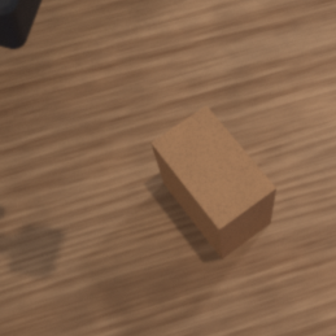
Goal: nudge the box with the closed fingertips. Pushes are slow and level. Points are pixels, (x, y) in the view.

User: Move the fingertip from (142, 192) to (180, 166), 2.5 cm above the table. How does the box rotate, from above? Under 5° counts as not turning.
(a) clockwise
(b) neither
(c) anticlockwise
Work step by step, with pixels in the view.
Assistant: In the view, it goes mostly right.
The center of mass is at (214, 185). Projected to the push's height, it's at (215, 192).
The push's line passes above the center of mass.
Pushing right, above the center of mass, turns it clockwise.
Answer: a
